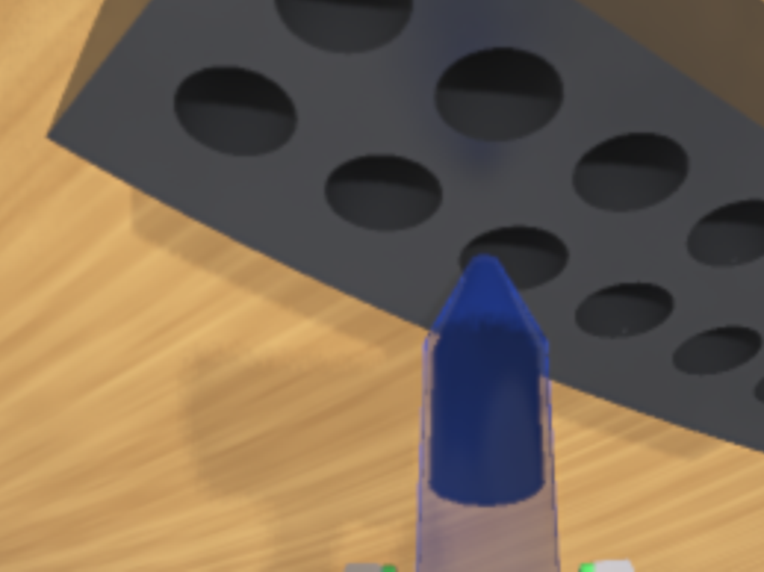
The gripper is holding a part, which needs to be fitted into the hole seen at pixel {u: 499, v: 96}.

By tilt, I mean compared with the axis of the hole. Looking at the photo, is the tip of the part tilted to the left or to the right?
To the right.
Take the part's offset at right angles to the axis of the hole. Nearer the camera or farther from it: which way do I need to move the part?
Nearer the camera.
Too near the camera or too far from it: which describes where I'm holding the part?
Too far from it.
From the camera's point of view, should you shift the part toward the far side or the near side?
The near side
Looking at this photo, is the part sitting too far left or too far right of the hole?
It's sitting too far left.
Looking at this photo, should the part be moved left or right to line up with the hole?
It should be moved right.
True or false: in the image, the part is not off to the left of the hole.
False
